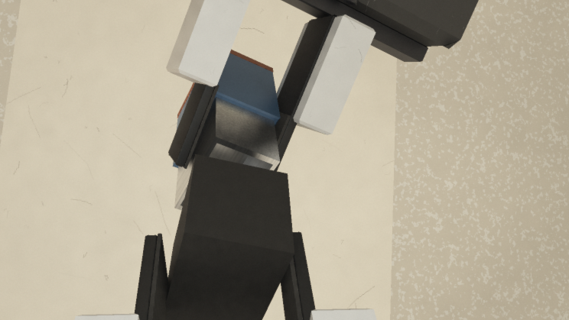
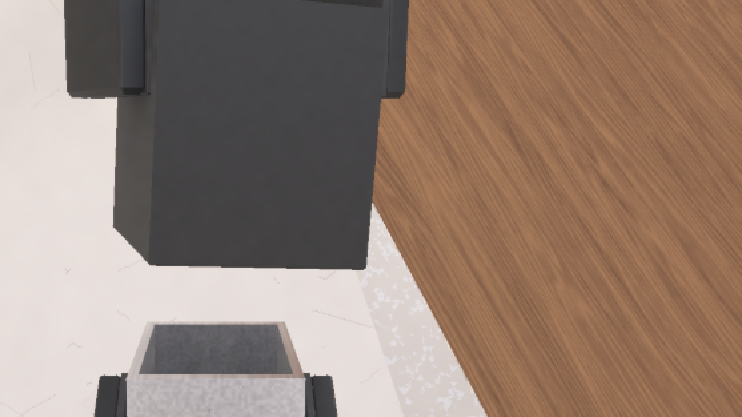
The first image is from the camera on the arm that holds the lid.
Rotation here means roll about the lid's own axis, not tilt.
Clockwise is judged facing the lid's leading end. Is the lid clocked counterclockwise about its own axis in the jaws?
Yes
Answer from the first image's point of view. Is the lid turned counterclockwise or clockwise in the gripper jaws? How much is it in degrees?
Clockwise, 14°
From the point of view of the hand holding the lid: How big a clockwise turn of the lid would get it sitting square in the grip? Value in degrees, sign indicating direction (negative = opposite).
-14
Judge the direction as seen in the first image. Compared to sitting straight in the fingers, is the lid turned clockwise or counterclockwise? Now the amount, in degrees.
Clockwise, 14°
